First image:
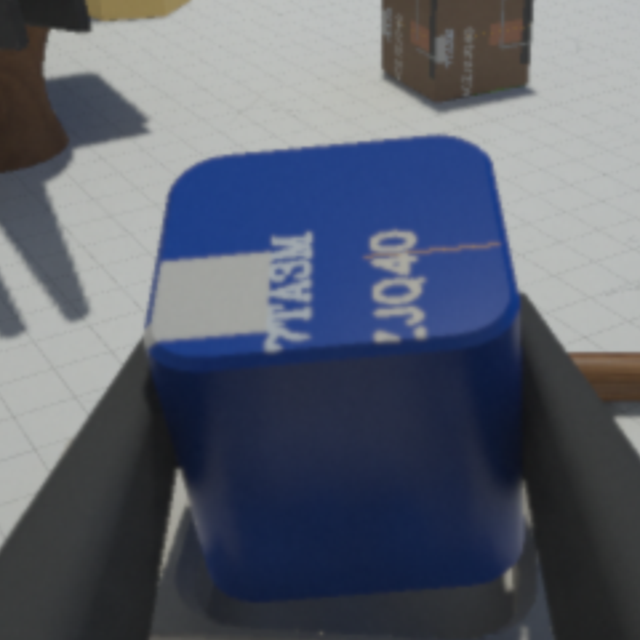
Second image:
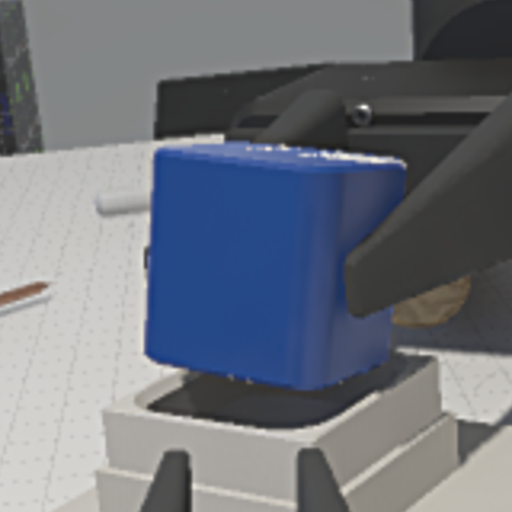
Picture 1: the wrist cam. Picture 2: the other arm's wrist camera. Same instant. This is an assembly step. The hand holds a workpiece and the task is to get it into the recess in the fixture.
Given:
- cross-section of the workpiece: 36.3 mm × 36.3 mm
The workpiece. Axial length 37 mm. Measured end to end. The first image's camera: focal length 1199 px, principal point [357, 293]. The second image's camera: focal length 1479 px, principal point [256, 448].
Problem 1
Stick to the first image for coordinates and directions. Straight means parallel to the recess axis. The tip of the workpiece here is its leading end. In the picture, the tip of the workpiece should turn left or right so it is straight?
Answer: left
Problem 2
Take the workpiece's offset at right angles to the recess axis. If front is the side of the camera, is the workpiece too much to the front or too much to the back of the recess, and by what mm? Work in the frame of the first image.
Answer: Too much to the back, 1.1 mm.
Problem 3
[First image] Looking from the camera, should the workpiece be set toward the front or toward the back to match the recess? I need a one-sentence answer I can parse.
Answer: It should be set toward the front.
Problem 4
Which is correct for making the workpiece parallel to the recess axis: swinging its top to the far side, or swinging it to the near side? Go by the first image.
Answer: far side
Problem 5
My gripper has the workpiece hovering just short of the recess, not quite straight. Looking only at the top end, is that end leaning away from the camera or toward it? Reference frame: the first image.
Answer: Toward the camera.
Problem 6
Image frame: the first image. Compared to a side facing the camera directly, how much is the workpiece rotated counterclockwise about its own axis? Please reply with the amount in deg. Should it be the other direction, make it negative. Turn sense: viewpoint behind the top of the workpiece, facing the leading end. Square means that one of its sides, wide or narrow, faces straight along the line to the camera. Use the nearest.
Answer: -5
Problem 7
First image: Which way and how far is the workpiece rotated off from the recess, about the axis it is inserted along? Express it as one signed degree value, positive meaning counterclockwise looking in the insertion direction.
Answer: +6°
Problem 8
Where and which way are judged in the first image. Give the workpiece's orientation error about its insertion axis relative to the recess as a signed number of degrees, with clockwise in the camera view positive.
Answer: -6°
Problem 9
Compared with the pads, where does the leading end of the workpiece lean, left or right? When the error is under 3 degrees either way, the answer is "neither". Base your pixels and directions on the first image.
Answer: right
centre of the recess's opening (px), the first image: [363, 510]
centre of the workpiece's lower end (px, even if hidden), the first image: [362, 476]
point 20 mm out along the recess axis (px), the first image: [362, 373]
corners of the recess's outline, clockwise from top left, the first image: [238, 415], [513, 427], [522, 630], [179, 611]
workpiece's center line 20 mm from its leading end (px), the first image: [345, 356]
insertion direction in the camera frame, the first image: [0.01, 0.87, 0.49]
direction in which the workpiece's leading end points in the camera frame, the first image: [0.10, 0.77, 0.63]
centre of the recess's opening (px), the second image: [272, 381]
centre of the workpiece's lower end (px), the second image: [267, 361]
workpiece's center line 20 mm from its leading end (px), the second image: [275, 250]
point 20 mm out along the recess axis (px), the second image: [262, 275]
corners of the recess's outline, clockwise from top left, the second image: [128, 403], [246, 340], [412, 359], [304, 430]
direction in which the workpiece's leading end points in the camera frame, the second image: [-0.07, 0.96, 0.27]
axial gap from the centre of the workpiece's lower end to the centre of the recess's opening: 4.3 mm
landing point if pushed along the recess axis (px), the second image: [269, 383]
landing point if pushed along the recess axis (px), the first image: [363, 504]
